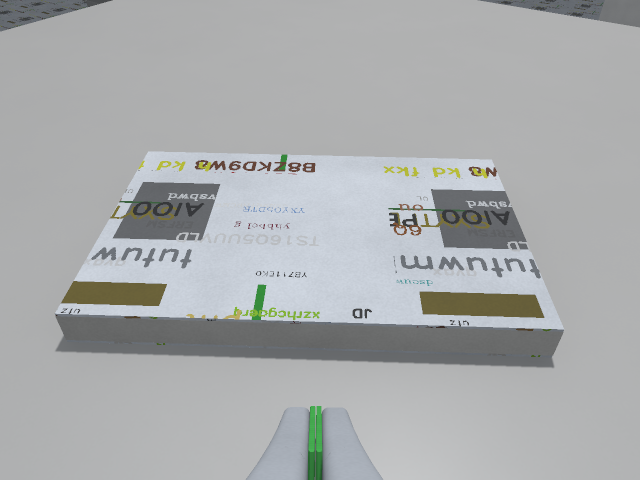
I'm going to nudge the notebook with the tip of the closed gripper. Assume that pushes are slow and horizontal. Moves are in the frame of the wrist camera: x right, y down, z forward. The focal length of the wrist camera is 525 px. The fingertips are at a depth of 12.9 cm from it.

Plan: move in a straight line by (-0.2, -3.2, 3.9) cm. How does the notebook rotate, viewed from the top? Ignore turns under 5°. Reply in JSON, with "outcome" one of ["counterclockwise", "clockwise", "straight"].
{"outcome": "straight"}

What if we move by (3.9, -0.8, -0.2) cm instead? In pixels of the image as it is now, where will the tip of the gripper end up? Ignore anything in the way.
(476, 390)
